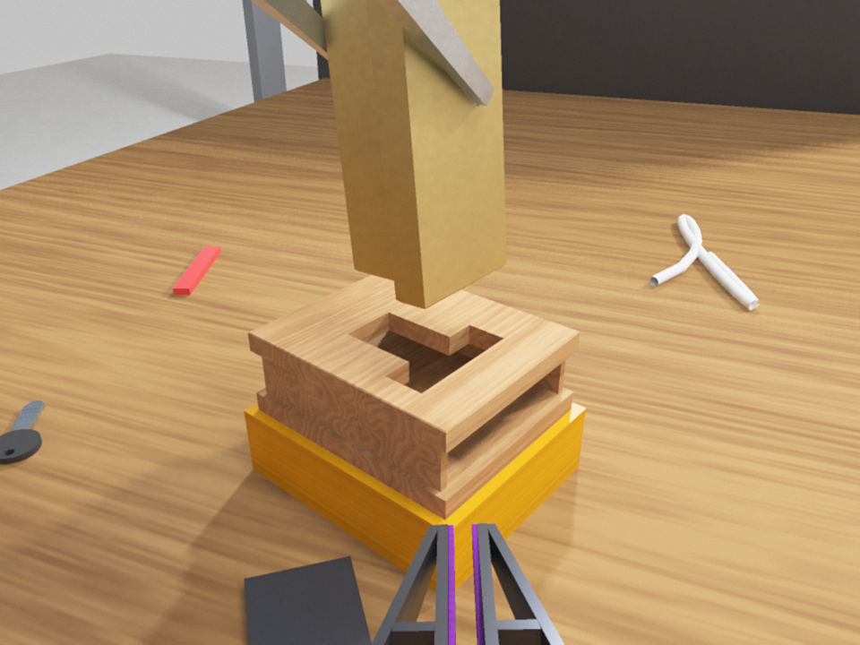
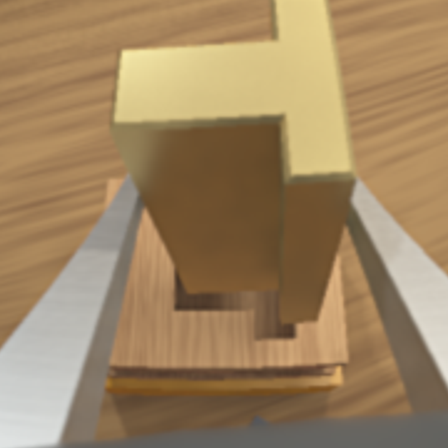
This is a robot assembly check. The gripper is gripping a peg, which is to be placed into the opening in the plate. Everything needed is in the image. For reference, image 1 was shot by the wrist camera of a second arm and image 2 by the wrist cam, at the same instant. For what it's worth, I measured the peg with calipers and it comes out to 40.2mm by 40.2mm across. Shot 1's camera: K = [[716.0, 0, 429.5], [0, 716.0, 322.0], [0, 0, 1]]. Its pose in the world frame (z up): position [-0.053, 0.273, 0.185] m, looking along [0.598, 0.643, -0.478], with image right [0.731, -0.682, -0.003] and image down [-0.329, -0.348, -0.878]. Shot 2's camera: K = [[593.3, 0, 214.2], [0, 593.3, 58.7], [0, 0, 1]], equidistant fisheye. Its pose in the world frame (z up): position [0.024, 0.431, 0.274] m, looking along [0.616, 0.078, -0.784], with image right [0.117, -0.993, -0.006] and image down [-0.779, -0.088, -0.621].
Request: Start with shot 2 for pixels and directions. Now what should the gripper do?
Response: Tilt the peg's rear end 5 deg right, pivoting on its tip. Shift the peg 5 mm left and 2 mm away from the camera. Then push it straight in.
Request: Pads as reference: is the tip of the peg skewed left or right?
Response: Right
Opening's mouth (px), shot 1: (414, 342)
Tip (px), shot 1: (418, 275)
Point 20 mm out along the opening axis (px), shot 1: (413, 290)
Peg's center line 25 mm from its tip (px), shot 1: (412, 198)
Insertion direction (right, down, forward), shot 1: [0.00, 0.88, 0.48]
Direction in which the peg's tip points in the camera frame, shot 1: [0.07, 0.90, 0.43]
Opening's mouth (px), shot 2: (234, 282)
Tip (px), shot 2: (250, 266)
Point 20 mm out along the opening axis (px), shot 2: (235, 265)
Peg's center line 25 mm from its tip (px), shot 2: (247, 239)
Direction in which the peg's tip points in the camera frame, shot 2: [0.09, 0.62, 0.78]
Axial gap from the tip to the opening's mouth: 28 mm
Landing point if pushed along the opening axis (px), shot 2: (246, 289)
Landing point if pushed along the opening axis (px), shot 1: (419, 350)
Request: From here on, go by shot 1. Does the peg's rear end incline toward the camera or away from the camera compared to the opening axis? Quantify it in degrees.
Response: Away, 3 deg
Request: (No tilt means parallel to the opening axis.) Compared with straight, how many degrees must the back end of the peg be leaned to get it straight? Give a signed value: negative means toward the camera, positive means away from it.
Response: -3°
